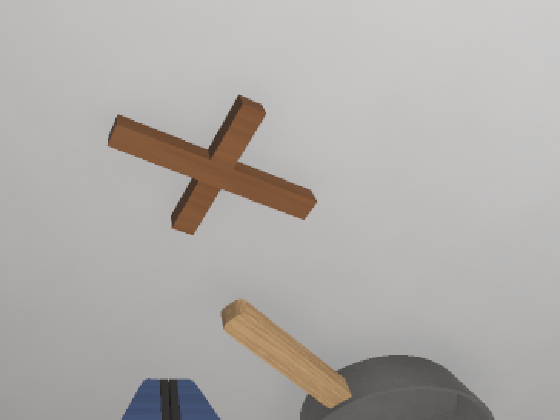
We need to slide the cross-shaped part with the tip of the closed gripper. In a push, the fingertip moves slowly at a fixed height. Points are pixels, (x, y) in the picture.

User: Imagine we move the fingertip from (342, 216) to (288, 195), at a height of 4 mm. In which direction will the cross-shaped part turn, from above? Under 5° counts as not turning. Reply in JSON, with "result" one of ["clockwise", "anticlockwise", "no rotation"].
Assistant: {"result": "no rotation"}
